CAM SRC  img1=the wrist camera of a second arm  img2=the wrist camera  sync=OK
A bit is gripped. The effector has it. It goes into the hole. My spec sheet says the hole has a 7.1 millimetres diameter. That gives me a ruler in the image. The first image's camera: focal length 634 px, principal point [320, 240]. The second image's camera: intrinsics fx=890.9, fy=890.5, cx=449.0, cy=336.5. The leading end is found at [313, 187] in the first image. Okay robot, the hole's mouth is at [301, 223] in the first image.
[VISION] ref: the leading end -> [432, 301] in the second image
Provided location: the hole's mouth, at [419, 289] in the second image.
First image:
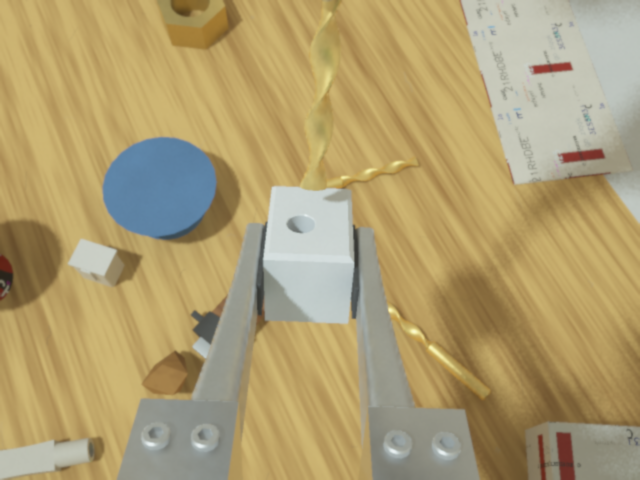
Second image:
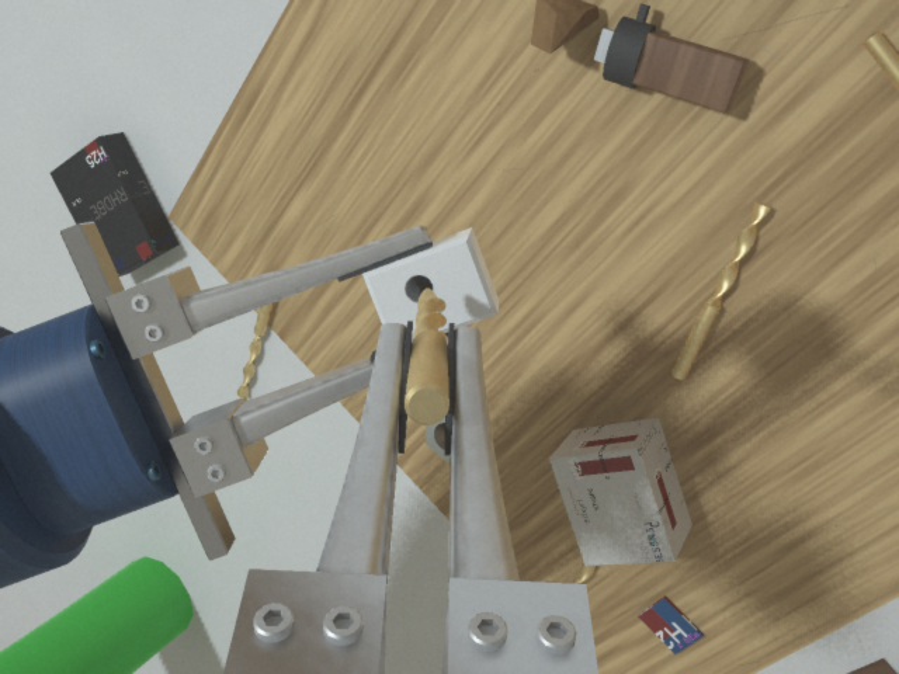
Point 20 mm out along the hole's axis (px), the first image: [302, 156]
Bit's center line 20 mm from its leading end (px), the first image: [319, 112]
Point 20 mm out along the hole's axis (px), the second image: [411, 302]
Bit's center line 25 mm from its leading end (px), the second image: [431, 322]
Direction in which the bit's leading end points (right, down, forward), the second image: [-0.01, -0.23, 0.97]
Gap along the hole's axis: 9 mm
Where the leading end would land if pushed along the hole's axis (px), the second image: [434, 294]
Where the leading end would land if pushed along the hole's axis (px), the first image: [312, 216]
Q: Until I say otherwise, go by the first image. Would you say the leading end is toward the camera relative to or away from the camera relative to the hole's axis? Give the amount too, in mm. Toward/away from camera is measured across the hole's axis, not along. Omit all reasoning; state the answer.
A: 3 mm away
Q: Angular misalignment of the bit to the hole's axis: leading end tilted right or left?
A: Left
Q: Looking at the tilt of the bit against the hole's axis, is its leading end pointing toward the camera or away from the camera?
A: Toward
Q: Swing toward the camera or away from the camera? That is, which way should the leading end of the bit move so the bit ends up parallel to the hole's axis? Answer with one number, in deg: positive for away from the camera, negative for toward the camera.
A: 3
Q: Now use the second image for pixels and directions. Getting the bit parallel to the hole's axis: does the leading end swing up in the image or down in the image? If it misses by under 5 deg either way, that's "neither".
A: neither
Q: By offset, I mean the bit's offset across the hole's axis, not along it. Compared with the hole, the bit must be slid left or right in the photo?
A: Left
